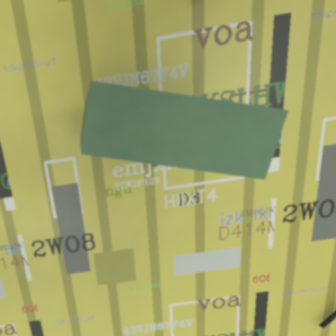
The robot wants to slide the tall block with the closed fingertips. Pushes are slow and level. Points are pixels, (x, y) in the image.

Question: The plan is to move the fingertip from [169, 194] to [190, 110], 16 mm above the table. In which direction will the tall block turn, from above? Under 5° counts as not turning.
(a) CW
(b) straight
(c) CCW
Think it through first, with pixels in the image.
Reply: In the image, it goes mostly up.
The center of mass is at [151, 131]. Projected to the push's height, it's at [138, 130].
The push's line passes right of the center of mass.
Pushing up, right of the center of mass, turns it counterclockwise.
Answer: c
